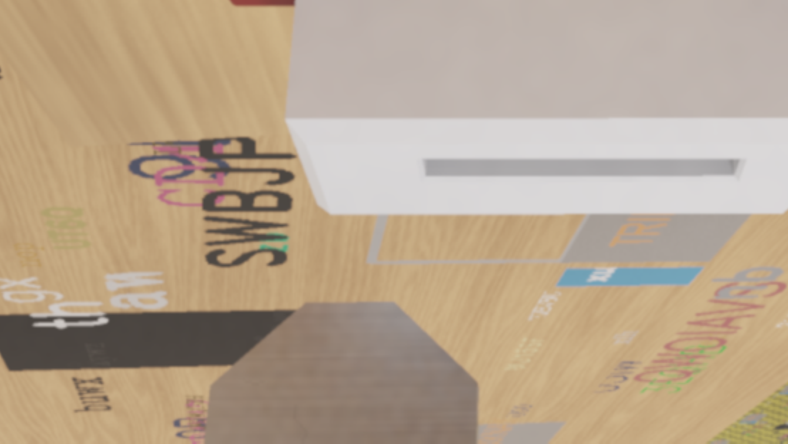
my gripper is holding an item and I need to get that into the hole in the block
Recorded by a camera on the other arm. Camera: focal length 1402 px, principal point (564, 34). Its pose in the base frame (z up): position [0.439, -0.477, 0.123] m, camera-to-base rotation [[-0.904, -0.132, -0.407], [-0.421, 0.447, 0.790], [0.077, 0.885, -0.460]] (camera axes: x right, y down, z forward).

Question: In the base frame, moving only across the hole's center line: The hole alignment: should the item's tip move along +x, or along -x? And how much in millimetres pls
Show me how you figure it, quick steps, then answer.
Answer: Move right ≈ 20.9 mm, along [-0.93, -0.35, 0.07]
Move to the far side ≈ -20.1 mm, along [-0.35, 0.94, 0.00]
x: 20.9 × -0.93 + -20.1 × -0.35 = -12.4 mm
=> 12.4 mm -x

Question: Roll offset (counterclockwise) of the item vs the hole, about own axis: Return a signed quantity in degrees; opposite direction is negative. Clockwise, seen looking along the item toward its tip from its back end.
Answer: 2

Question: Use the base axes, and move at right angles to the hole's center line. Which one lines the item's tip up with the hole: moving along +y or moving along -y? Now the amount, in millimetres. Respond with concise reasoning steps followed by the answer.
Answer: Move right ≈ 20.9 mm, along [-0.93, -0.35, 0.07]
Move to the far side ≈ -20.1 mm, along [-0.35, 0.94, 0.00]
y: 20.9 × -0.35 + -20.1 × 0.94 = -26.2 mm
=> 26.2 mm -y

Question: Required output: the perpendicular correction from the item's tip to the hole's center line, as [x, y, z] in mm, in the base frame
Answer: [-12.4, -26.1, 1.5]

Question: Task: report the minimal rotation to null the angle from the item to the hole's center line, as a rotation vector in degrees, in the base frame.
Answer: [0, 0, 0]

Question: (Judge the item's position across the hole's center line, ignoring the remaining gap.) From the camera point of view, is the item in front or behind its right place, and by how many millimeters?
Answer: Behind, 20.1 mm

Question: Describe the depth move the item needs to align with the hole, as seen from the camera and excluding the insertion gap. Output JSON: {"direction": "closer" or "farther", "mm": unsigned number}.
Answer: {"direction": "closer", "mm": 20.1}

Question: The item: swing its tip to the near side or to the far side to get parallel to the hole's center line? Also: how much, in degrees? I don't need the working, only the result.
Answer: 0°

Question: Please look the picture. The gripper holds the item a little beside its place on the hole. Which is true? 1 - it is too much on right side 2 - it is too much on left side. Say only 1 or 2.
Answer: 2

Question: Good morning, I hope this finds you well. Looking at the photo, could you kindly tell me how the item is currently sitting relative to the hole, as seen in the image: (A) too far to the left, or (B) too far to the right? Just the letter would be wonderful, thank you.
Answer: A

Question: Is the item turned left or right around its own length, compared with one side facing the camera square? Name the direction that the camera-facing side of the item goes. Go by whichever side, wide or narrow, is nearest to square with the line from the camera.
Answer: Left
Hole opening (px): (581, 170)
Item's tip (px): (350, 303)
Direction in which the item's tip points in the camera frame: [-0.01, -0.89, 0.46]
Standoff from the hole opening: 6.2 mm
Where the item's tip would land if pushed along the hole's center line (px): (354, 243)
